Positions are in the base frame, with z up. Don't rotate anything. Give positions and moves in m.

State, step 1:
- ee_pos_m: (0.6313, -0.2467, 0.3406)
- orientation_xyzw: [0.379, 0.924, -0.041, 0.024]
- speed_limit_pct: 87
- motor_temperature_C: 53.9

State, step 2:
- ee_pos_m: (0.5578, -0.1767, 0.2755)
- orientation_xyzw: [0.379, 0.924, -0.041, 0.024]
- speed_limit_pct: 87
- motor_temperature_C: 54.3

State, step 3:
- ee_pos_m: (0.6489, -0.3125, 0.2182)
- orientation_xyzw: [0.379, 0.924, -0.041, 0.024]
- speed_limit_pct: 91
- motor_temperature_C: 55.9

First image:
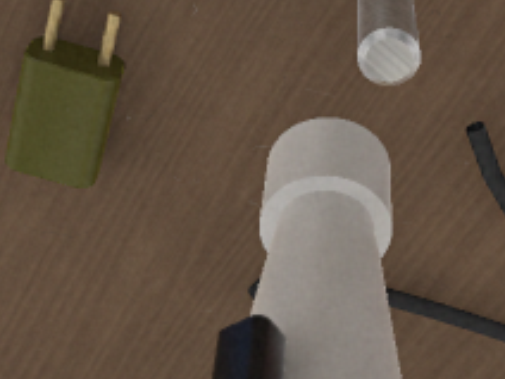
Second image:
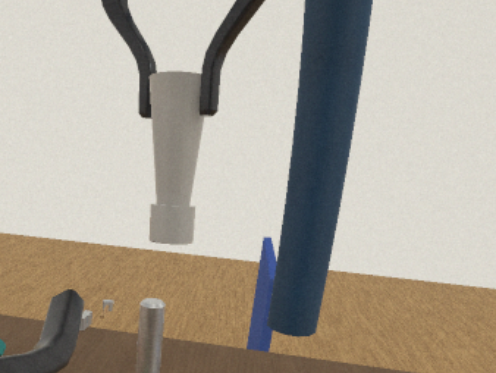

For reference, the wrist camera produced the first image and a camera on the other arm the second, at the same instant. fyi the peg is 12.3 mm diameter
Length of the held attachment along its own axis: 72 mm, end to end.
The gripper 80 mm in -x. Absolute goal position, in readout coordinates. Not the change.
(0.5689, -0.3125, 0.2182)

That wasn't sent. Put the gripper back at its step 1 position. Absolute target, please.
(0.6313, -0.2467, 0.3406)
